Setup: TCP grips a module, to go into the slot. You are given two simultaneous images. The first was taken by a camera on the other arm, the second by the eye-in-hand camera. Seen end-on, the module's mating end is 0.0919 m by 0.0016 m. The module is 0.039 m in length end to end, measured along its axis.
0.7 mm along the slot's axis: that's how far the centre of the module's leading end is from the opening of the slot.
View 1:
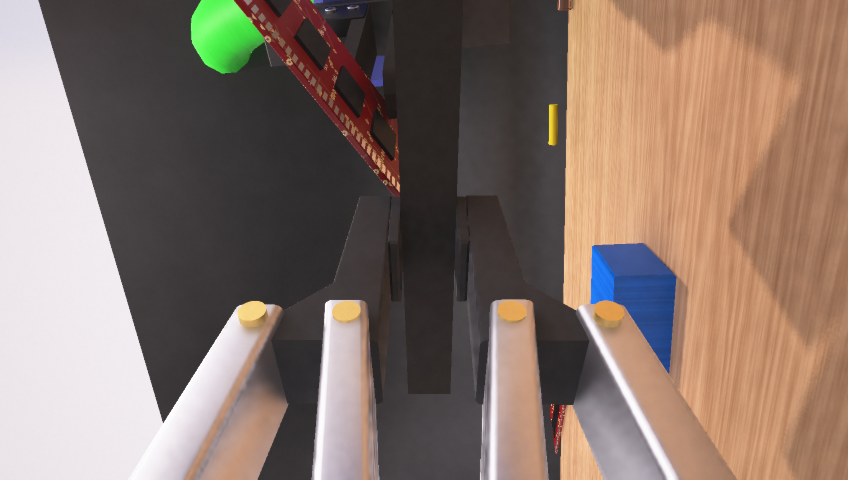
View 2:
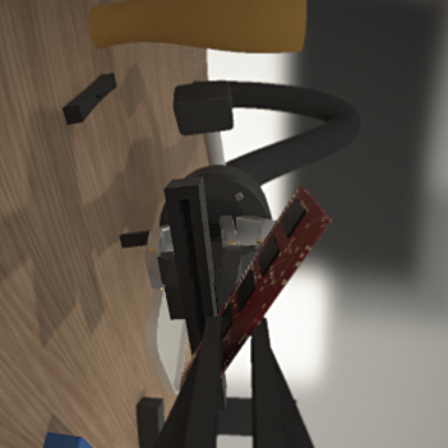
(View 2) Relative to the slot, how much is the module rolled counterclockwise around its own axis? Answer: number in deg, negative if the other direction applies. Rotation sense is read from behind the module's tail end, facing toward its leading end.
-33

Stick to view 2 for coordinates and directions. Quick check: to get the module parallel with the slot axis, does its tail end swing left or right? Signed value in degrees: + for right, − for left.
-1

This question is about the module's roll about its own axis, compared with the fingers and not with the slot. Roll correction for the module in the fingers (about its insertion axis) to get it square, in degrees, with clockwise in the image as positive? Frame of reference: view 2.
-28°

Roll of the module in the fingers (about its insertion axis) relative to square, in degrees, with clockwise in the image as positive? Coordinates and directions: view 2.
28°

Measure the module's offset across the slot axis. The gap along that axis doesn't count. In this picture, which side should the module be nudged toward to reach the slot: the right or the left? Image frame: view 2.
It should be nudged toward the left.

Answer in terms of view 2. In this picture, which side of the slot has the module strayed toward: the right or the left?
It has strayed toward the right.

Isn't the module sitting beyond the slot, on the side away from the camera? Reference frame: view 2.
No

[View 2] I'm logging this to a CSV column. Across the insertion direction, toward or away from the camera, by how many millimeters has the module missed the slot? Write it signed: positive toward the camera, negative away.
13.2
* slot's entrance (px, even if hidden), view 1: (426, 196)
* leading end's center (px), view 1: (365, 156)
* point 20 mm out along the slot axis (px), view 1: (426, 156)
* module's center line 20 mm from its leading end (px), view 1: (371, 119)
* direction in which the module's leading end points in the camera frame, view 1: [-0.01, 0.61, -0.79]
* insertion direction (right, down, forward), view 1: [-0.02, 0.61, -0.79]
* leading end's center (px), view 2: (234, 291)
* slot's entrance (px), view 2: (200, 316)
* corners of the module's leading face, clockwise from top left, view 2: (295, 190), (299, 192), (187, 370), (184, 368)
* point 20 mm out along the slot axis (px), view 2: (194, 346)
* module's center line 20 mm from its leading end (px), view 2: (234, 319)
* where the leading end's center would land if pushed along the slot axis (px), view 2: (234, 290)
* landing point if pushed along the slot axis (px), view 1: (364, 157)

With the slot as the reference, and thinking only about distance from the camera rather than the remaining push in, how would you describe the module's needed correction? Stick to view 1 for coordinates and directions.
Further from the camera

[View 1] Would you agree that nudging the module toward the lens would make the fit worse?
Yes
